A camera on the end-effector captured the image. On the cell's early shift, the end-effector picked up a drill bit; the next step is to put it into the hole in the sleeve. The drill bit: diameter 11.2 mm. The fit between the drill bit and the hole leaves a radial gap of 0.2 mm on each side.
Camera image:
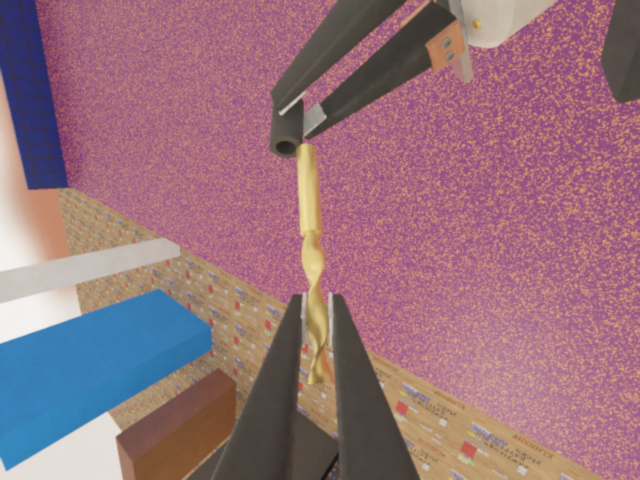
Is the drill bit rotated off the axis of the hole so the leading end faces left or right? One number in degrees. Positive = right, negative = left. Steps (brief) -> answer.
Leading end at x=306, y=148
50 mm back along its center line: x=311, y=229
If it were straight, that would be at x=304, y=229
The difference has a component of 7.3 px right
At about 2.0 px/mm, that's 7.3 / 2.0 = 3.6 mm
Its tail end leans asin(3.6 / 50) = 4° that way, so its leading end points left
=> -4
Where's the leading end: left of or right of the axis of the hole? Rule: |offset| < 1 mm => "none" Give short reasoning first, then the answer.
Leading end at x=306, y=148, hole at x=285, y=147
Gap along the axis ≈ 0.5 mm
Pushed straight in, it lands at x=306, y=148
Its miss has a component of 20.4 px right
Scale that way ≈ 1.78 px/mm
Offset = 20.4 / 1.78 = 11.5 mm
=> Right
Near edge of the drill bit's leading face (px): x=306, y=143
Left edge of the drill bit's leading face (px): x=298, y=148
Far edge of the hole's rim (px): x=286, y=154
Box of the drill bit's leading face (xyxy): [298, 143, 314, 154]
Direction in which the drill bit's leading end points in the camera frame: [-0.07, -0.93, 0.37]
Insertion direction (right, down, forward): [0.00, -0.93, 0.38]
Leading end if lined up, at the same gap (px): x=285, y=148
